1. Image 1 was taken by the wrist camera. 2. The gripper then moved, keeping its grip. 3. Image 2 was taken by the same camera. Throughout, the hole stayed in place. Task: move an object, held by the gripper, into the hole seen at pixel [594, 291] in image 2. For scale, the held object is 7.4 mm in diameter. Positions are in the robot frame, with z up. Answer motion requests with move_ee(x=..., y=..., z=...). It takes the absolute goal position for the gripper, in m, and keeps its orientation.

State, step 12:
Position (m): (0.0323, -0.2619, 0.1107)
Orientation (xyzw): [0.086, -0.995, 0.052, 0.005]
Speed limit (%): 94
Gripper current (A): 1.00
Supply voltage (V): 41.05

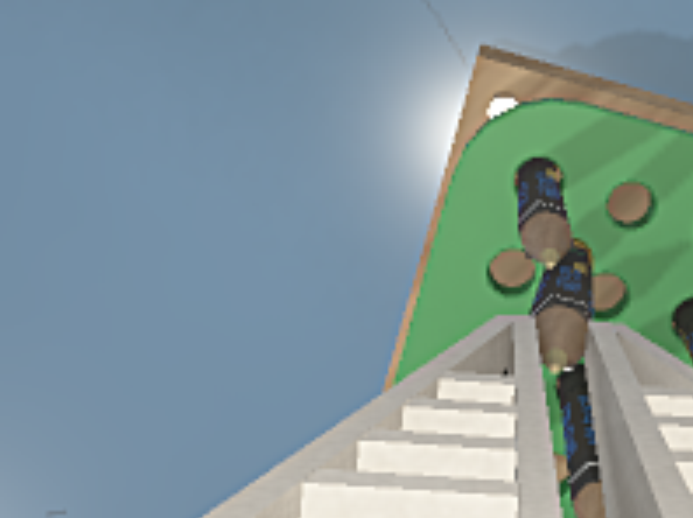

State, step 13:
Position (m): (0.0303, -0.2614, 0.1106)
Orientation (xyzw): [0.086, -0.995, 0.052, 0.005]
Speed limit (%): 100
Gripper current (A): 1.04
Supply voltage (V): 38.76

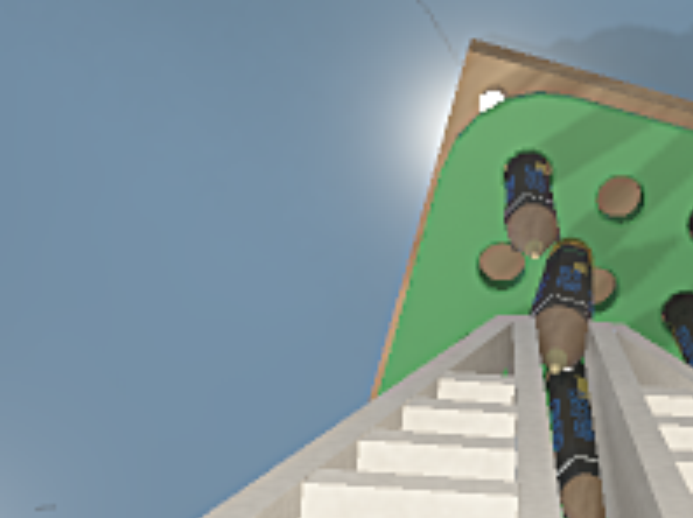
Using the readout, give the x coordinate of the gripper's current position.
0.0303

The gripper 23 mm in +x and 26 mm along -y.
move_ee(x=0.0533, y=-0.2874, z=0.1106)

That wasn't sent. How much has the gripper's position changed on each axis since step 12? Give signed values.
(-0.0020, 0.0005, -0.0001)
